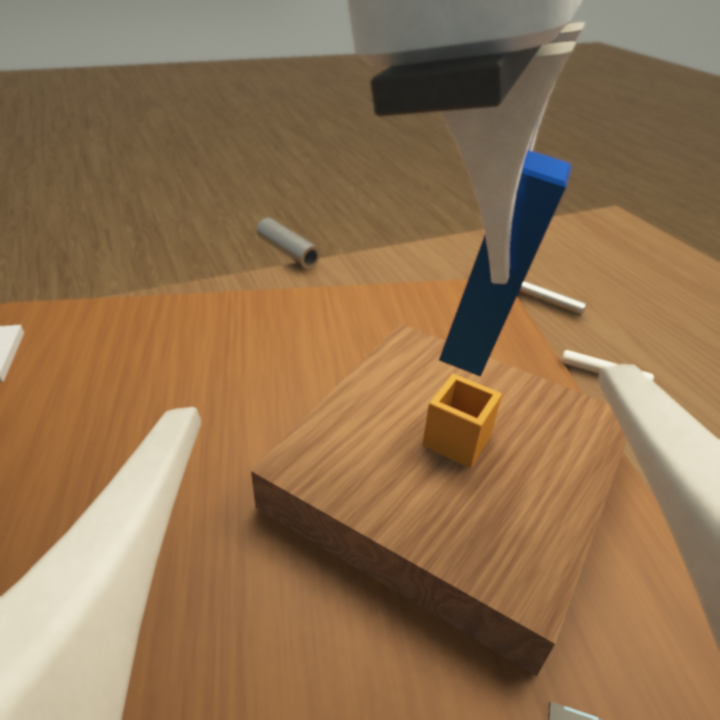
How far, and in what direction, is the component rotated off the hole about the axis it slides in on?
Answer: 11 degrees counterclockwise
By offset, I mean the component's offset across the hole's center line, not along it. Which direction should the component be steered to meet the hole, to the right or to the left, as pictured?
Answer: It should be steered to the right.
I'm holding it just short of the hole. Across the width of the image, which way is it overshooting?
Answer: To the left.
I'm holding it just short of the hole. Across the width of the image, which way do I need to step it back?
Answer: To the right.
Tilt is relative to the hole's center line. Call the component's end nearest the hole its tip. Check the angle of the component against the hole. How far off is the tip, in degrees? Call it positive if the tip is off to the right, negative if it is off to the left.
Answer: -8°
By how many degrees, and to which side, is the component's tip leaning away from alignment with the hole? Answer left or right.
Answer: 8 degrees, left
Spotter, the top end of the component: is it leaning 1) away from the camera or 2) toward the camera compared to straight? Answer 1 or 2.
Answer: 2
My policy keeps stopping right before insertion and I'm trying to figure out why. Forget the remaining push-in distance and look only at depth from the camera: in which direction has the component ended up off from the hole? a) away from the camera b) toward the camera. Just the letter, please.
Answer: b
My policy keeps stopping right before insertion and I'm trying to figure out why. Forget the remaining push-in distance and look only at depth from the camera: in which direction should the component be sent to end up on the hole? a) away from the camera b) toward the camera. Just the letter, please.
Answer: a
